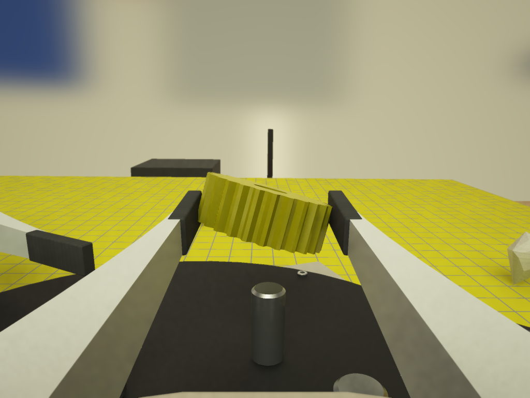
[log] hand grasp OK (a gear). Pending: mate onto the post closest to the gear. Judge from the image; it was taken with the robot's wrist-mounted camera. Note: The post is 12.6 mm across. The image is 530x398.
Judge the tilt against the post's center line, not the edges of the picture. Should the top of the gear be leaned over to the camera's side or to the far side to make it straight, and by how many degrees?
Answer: To the camera's side, 8 degrees.
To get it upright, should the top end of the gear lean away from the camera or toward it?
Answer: toward
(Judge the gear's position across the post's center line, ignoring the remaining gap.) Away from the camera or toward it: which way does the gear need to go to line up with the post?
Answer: toward
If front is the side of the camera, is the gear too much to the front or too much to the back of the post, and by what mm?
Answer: Too much to the back, 16 mm.
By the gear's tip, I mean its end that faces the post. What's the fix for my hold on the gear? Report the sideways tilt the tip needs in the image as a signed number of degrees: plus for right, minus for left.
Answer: 15°
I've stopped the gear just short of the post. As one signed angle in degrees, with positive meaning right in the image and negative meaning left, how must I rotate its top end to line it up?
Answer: -15°
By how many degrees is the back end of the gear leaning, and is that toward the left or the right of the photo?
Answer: 15°, toward the right.
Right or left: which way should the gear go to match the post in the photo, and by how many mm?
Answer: Right, 4 mm
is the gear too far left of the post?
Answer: yes
